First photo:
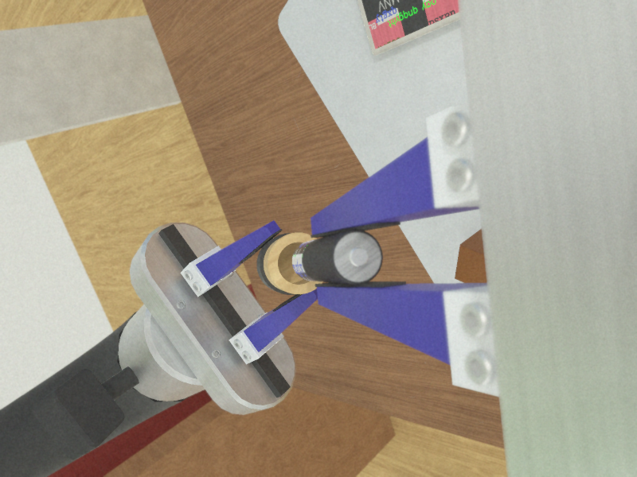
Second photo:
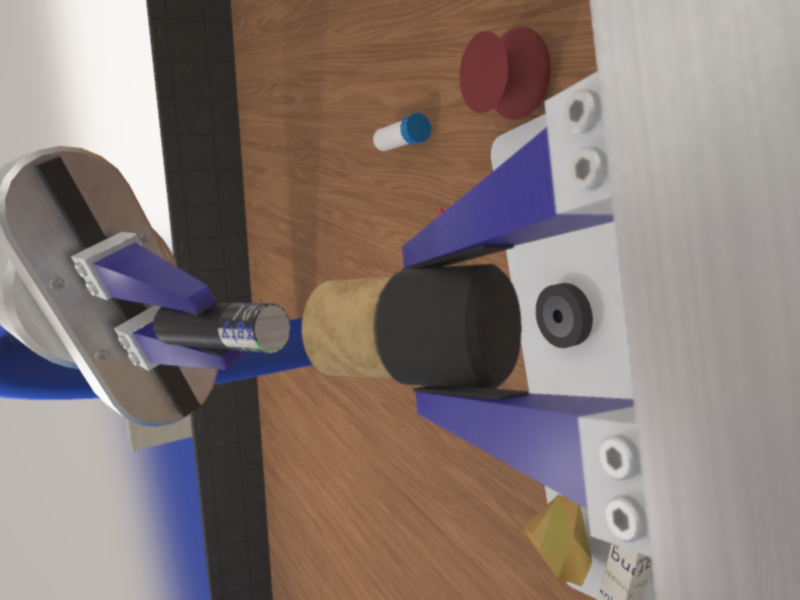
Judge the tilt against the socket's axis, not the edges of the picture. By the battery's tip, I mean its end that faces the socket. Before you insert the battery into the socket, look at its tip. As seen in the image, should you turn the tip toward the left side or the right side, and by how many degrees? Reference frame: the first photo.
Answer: The right side, 4 degrees
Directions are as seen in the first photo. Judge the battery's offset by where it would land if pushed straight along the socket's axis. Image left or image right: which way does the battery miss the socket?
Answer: Image right
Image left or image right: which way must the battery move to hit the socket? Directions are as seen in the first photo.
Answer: Image left
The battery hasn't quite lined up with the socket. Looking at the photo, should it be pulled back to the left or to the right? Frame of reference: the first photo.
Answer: It should be pulled back to the left.
